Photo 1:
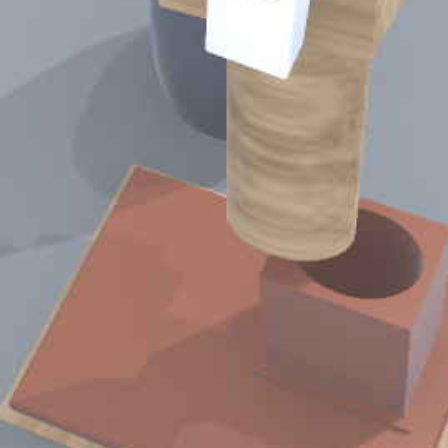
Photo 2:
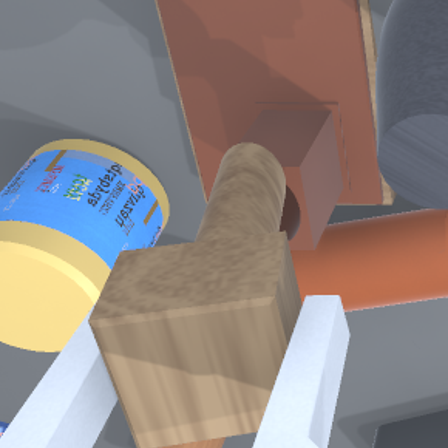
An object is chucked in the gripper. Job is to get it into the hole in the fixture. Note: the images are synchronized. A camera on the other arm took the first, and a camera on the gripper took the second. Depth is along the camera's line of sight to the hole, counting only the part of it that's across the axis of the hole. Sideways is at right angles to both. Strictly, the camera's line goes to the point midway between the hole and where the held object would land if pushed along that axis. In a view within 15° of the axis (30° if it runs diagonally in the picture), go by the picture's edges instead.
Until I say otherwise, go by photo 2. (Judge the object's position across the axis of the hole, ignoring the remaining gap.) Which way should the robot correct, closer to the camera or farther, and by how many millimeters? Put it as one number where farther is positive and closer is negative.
+8.6 mm
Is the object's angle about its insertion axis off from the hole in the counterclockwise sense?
Yes.
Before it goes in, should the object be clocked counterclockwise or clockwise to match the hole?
clockwise
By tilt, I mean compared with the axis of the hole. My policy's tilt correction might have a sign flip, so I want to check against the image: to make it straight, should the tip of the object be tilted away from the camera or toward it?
The tip should be tilted toward the camera.
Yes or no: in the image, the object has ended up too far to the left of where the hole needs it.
Yes
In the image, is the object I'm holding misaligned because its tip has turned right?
No
